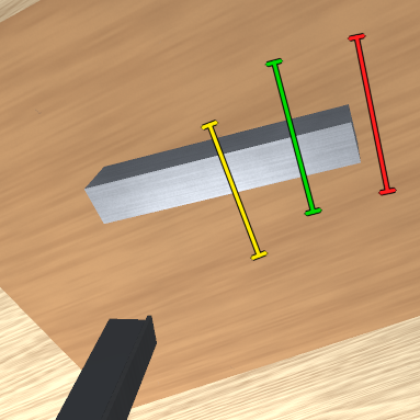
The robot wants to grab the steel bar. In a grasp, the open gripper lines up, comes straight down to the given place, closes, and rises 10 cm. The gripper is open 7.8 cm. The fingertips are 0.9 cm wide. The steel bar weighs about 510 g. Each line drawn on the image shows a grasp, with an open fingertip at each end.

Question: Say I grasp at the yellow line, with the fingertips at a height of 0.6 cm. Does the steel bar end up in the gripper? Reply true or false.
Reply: true
